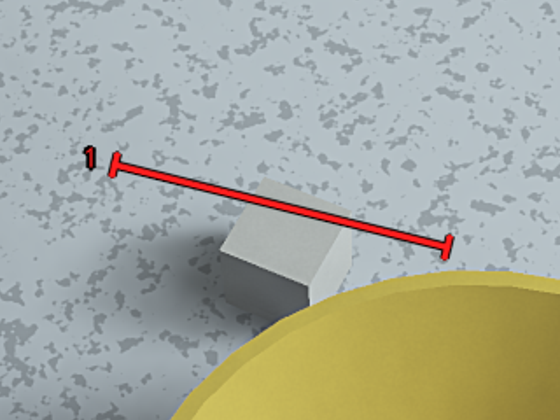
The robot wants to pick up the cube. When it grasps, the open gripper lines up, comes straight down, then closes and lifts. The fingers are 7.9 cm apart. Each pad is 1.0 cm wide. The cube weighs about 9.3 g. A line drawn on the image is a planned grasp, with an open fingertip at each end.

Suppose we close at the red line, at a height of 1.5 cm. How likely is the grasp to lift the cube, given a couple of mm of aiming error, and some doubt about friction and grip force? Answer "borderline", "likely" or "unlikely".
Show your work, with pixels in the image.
Open fingertips: (114, 164) and (447, 247)
Way in: clear.
The fingers overlap it by 0.6 cm from their tips.
Width at the pads: 2.1 cm
Once gripped, the pads press on it head-on.
Weight: about 9.3 g
Center of mass: (287, 257), 0.9 cm horizontally from the middle of where it's gripped
The pads can hold that.
Answer: likely
